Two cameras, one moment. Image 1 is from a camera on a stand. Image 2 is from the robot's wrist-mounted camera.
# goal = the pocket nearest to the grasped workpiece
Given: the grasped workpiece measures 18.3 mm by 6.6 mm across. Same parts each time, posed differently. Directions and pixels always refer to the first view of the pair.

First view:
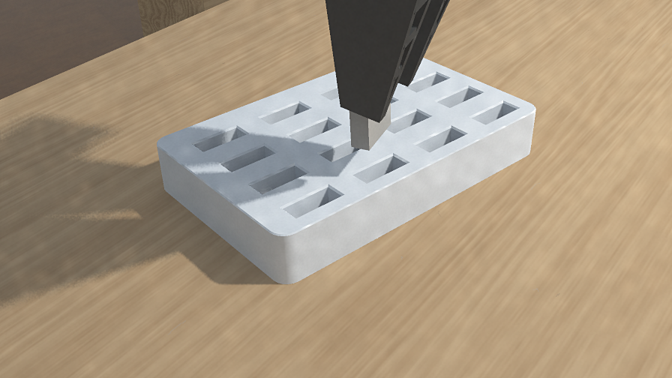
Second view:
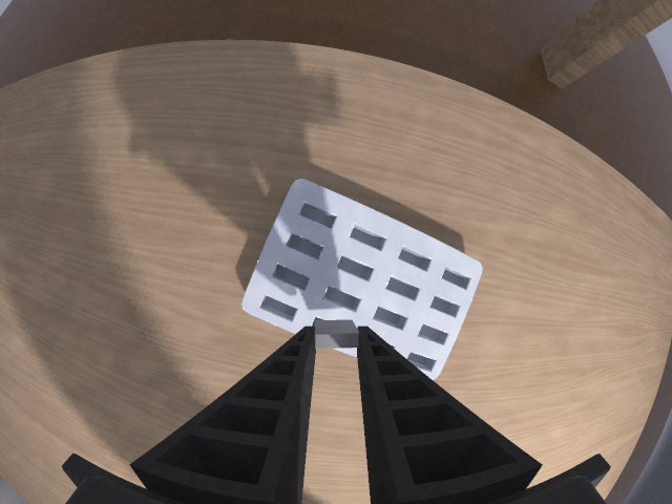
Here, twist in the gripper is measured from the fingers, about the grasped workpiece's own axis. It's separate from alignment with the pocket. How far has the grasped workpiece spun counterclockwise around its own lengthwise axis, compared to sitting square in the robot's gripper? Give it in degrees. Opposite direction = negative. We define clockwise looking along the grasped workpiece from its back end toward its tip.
+1
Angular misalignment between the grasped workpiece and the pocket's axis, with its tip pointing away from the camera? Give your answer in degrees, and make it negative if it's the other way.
+2
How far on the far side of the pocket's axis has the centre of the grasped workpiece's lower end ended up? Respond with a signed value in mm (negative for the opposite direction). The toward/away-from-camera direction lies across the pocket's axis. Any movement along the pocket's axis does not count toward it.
+3.4
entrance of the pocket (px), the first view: (380, 167)
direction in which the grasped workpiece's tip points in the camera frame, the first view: [0.06, 0.82, 0.58]

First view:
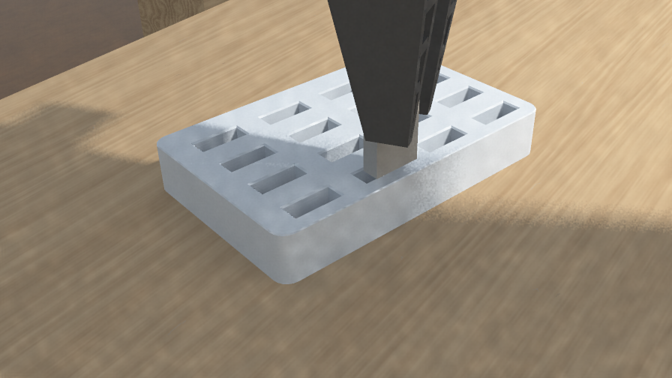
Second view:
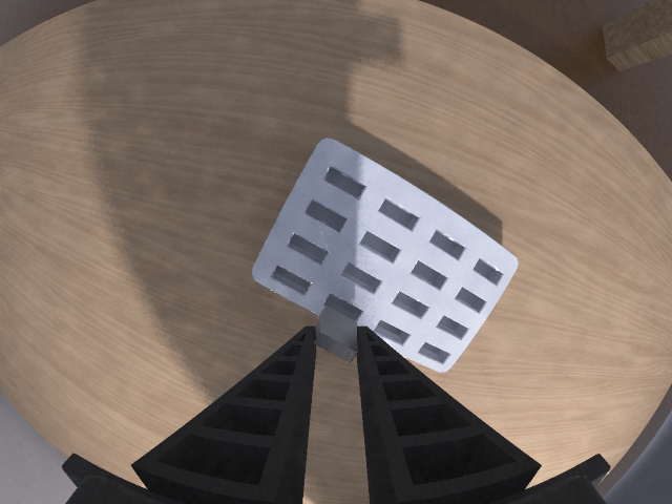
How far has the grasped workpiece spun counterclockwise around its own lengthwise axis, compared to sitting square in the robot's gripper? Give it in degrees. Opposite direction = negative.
-30
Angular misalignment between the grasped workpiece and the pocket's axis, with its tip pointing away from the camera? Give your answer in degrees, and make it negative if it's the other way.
+2
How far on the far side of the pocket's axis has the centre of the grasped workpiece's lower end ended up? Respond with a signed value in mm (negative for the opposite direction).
-3.5
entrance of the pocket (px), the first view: (380, 167)
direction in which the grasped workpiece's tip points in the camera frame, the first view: [0.02, 0.81, 0.58]

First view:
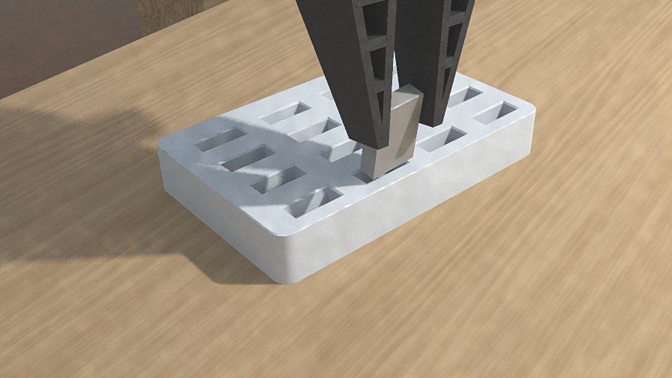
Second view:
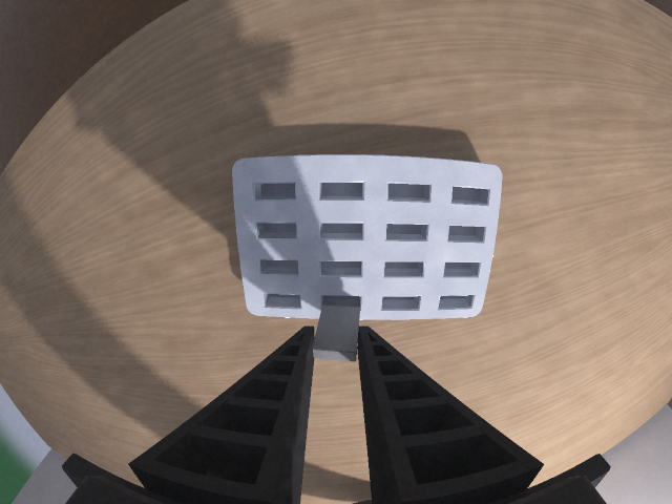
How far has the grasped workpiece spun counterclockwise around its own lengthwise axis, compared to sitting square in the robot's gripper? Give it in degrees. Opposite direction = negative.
+1
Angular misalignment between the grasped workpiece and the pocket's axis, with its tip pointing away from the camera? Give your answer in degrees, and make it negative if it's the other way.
+11
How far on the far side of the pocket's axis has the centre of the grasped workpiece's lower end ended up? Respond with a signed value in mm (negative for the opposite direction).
-1.8
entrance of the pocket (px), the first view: (380, 167)
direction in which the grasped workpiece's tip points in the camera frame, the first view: [-0.05, 0.70, 0.71]
